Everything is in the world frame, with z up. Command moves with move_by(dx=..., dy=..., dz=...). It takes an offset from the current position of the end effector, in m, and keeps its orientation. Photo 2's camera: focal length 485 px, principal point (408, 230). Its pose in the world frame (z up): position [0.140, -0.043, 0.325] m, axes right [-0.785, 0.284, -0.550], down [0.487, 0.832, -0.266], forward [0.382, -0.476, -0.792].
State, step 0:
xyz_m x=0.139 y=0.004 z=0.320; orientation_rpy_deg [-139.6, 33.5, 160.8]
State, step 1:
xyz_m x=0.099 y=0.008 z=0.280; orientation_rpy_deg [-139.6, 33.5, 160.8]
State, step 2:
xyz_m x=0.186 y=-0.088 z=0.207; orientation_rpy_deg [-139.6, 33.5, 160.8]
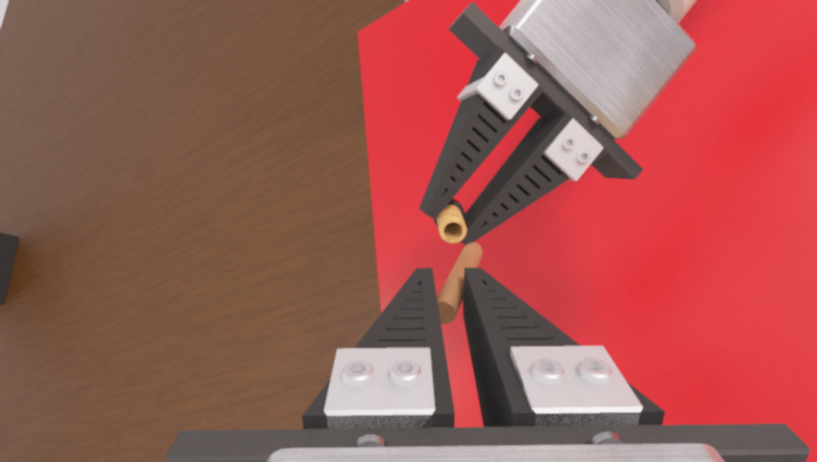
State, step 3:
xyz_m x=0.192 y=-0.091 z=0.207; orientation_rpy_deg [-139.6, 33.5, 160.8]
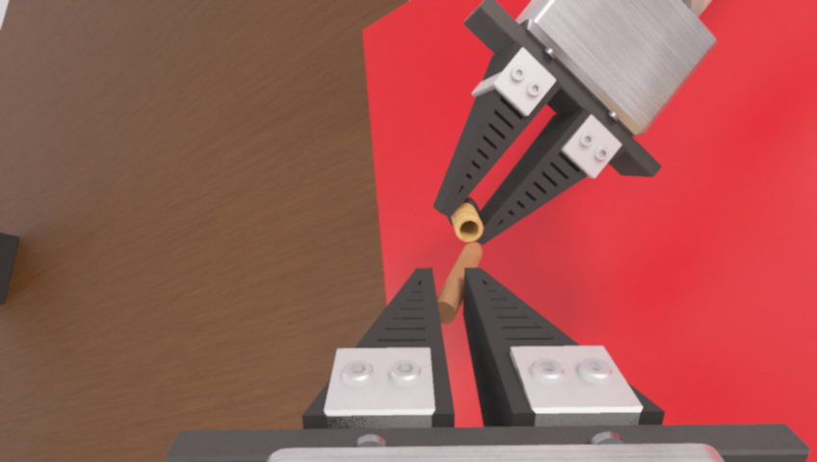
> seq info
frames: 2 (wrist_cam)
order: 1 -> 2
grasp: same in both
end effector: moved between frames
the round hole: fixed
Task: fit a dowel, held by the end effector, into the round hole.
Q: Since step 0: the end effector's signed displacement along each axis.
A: x=0.053 y=-0.095 z=-0.113
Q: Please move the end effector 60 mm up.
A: move_by(dx=0.000, dy=0.000, dz=0.060)
